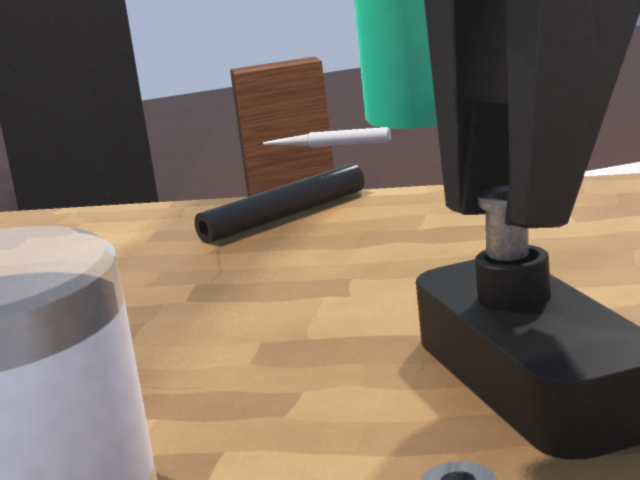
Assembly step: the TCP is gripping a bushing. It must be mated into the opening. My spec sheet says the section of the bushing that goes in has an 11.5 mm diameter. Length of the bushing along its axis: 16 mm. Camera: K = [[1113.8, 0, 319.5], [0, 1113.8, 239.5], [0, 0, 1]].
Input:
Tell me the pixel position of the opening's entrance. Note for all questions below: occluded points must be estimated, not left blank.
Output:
(511, 255)
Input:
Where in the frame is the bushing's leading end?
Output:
(507, 252)
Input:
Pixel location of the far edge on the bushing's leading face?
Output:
(506, 244)
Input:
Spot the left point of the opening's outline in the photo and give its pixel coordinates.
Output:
(483, 257)
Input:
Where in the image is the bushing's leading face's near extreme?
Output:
(507, 260)
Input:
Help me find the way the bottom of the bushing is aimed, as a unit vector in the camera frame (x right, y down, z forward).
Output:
[0.07, 0.92, 0.38]
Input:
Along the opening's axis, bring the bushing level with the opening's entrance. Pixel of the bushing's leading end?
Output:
(507, 254)
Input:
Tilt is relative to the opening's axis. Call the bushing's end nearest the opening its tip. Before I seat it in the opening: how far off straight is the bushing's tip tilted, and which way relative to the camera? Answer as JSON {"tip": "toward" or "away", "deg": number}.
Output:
{"tip": "away", "deg": 4}
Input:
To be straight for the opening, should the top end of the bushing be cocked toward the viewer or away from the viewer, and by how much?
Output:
Away from the viewer, 4°
